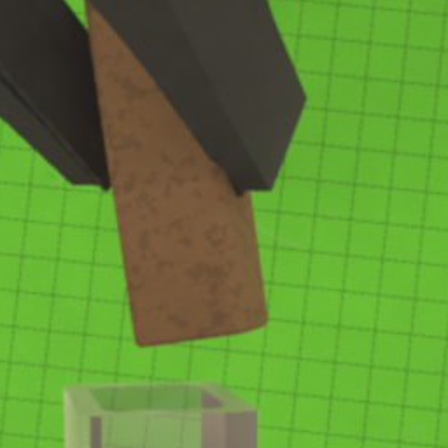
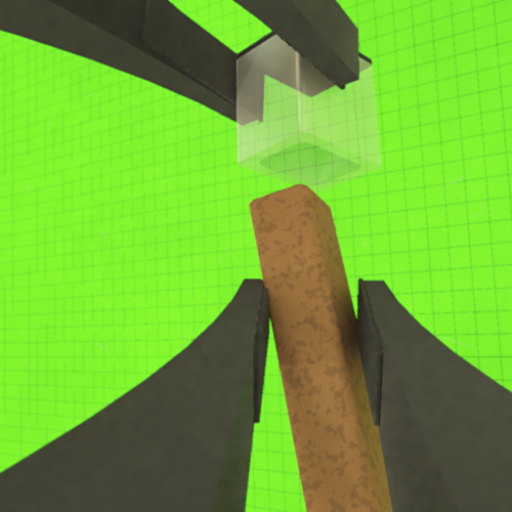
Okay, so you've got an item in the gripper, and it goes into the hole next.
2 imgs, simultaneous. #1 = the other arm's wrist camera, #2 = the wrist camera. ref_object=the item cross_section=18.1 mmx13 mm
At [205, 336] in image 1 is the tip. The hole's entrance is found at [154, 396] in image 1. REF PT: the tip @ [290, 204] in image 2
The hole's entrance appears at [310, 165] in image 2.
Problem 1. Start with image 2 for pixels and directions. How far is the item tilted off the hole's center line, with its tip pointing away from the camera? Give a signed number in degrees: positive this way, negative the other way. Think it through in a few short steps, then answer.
If it were straight, the item would be seen about 69° from end-on
It's seen about 68° from end-on
Its back end leans 69 - 68 = 1° nearer to the camera, so its tip points further from the camera
Answer: 1
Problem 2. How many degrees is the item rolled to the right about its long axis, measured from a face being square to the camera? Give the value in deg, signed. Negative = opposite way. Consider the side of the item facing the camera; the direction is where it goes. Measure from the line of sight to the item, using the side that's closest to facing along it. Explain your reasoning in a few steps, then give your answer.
Across its tip, its midline runs from [265, 212] to [316, 195]
Square to the camera, that would run from [263, 210] to [318, 198]
So it's rolled about 17° to the left
Answer: -17
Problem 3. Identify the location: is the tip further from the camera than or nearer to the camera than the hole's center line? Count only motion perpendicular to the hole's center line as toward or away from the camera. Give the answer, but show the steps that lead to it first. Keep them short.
Image 2: tip at [290, 204], hole at [310, 165]
Image 1: tip at [205, 336], hole at [154, 396]
Let g be the gap along the axis, d the offset away from image 2's camera, and s the offset to the right in image 2
s ≈ -4.5 mm
In image 2 it looks 7.9 mm out along the axis: 0.91 g + 0.42 d + 0.01 s = 7.9
In image 1 it looks 6.0 mm across the axis (right is positive): 0.56 d - 0.83 s = 6.0
Solving: g = 6.9 mm, d = 4.0 mm
Answer: further
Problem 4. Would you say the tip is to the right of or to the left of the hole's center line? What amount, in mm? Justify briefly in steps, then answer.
Tip at [290, 204], hole at [310, 165]
Gap along the axis ≈ 6.9 mm
Pushed straight in, it lands at [289, 174]
Its miss has a component of 21.3 px to the left
Scale that way ≈ 4.76 px/mm
Offset = 21.3 / 4.76 = 4.5 mm
Answer: 4.5 mm left
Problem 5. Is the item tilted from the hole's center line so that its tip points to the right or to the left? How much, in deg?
9 deg left
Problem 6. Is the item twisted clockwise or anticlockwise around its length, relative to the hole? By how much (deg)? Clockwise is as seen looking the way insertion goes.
23 deg clockwise
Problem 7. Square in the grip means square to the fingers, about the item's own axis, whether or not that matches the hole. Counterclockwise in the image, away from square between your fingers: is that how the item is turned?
Yes
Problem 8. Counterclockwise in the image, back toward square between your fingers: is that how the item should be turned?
No
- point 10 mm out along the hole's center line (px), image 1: [153, 311]
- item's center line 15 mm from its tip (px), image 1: [186, 207]
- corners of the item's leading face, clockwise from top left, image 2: [248, 200], [302, 182], [329, 207], [280, 223]
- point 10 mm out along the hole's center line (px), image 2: [312, 210]
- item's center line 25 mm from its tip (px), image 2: [315, 319]
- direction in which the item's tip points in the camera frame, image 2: [-0.19, -0.92, 0.35]
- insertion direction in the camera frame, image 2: [-0.04, -0.94, 0.33]
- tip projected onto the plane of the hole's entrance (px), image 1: [205, 395]
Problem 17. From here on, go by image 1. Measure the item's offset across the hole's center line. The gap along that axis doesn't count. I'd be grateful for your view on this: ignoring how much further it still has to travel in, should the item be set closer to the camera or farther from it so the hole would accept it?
closer
